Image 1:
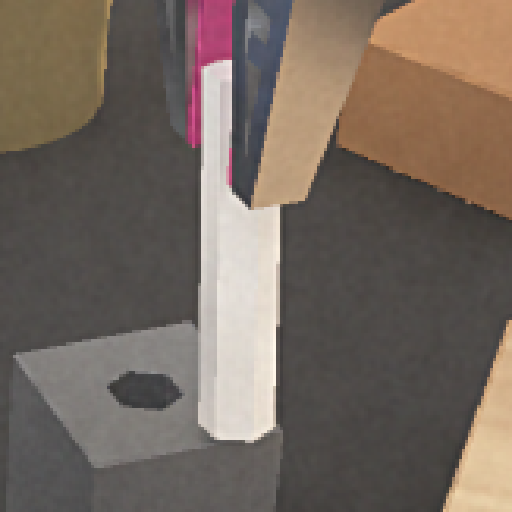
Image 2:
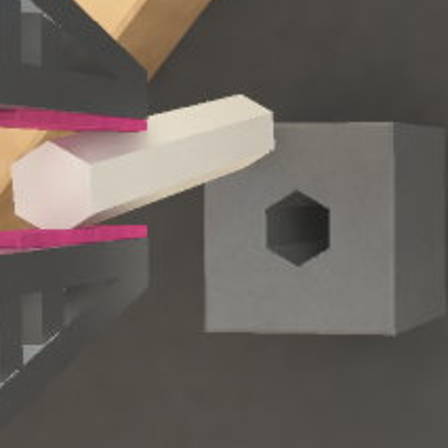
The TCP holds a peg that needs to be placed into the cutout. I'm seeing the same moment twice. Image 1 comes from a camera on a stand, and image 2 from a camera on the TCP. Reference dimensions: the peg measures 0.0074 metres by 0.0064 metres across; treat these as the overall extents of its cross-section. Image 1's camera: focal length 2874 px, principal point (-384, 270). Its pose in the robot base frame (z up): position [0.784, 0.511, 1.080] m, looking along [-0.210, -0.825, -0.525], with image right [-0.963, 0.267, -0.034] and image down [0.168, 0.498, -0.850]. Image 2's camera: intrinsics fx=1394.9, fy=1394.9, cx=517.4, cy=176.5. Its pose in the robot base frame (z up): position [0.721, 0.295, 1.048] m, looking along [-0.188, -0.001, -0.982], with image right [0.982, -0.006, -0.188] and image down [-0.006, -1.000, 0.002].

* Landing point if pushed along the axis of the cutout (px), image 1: (235, 433)
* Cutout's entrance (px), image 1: (145, 389)
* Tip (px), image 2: (243, 130)
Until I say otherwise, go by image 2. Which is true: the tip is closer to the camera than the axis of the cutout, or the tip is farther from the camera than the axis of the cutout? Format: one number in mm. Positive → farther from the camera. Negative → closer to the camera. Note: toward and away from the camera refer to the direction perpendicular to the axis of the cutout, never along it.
5.2
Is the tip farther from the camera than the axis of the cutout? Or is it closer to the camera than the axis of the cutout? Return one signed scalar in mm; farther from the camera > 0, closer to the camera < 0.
5.2
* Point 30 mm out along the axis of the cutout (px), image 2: (167, 242)
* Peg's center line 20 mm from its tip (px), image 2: (155, 157)
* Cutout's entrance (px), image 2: (296, 228)
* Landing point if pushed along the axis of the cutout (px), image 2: (246, 131)
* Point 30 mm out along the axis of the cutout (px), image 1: (164, 132)
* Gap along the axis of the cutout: 0.9 mm
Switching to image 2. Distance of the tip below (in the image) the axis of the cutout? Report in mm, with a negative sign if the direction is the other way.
-9.9
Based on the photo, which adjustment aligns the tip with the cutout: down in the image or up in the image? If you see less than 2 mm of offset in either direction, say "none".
Down
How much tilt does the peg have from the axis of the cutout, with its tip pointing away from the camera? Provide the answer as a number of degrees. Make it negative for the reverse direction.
0
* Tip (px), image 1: (236, 425)
